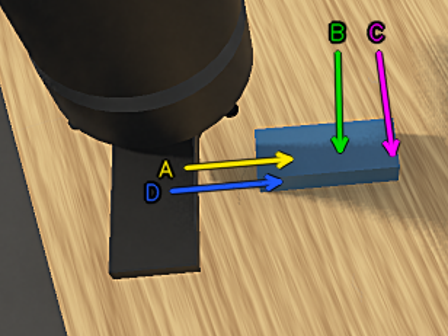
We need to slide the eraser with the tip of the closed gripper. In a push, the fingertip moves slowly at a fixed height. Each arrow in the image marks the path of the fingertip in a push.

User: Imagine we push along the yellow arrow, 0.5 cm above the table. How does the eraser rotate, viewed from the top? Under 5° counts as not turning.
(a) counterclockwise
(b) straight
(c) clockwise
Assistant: b
